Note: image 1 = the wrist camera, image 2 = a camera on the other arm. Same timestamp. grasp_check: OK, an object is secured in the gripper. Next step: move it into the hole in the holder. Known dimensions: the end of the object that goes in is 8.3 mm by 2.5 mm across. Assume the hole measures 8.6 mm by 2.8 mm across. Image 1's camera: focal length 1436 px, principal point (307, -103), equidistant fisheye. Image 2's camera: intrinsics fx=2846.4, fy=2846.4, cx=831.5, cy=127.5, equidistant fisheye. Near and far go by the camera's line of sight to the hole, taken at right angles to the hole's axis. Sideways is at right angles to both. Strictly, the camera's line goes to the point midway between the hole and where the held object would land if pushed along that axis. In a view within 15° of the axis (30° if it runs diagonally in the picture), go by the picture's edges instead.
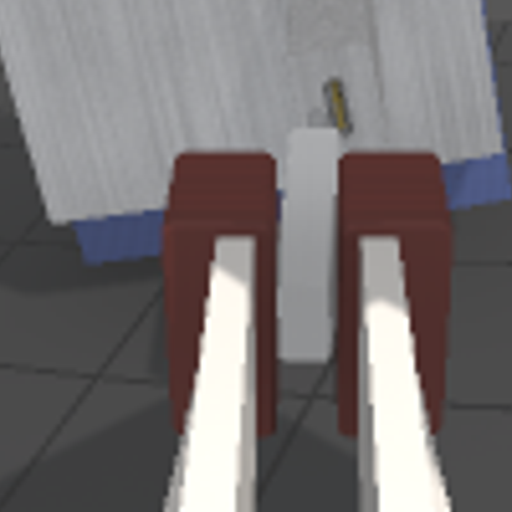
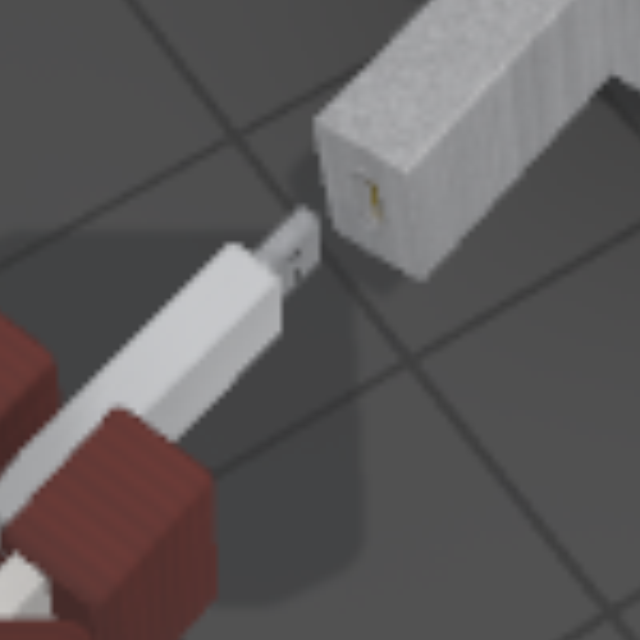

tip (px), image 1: (318, 137)
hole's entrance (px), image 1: (338, 109)
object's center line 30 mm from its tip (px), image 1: (307, 273)
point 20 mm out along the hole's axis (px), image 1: (340, 187)
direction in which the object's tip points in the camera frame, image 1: [0.04, -0.33, 0.94]
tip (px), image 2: (310, 232)
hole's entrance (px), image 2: (368, 202)
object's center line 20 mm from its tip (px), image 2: (157, 386)
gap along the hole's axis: 5.0 mm
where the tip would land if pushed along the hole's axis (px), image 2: (346, 194)
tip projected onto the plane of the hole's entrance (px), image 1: (318, 118)

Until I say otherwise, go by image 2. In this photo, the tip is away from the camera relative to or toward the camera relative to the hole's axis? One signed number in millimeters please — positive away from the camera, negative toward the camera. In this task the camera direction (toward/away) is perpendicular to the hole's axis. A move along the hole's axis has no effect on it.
+2.1

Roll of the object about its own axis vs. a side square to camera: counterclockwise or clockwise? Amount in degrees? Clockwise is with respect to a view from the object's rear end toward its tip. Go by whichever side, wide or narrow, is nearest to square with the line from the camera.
Hard to tell from this view: probably between 10° counterclockwise and 42° counterclockwise. I'd look again from closer, or from another side.

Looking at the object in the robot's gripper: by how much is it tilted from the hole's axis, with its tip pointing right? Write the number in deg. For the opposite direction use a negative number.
+2

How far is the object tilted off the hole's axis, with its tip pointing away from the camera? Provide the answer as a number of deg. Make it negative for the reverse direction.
-2
